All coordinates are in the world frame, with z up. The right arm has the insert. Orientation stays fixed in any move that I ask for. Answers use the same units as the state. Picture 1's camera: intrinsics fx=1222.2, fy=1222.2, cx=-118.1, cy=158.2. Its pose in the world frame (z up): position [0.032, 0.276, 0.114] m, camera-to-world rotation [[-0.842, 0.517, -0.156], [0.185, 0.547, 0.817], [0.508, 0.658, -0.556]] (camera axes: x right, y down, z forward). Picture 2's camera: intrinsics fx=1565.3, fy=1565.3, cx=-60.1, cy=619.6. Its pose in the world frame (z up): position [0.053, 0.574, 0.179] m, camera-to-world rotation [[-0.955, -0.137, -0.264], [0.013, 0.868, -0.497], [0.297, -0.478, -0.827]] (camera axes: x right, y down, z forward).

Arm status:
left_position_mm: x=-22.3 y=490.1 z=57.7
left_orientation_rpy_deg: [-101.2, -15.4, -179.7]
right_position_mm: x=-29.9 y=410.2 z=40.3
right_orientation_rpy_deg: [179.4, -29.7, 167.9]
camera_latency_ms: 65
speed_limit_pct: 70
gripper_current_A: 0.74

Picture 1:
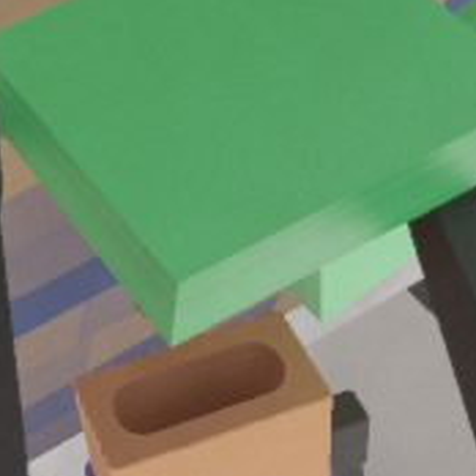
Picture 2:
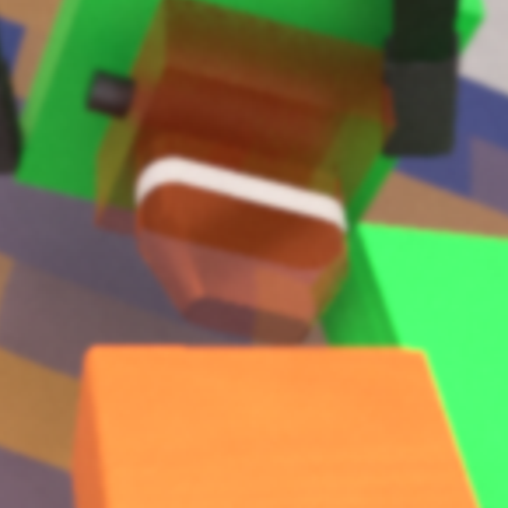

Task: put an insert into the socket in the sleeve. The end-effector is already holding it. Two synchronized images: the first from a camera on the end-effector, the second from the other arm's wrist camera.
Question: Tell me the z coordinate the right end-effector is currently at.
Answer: 40.3
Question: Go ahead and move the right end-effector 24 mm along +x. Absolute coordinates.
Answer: x=-5.9 y=410.2 z=40.3
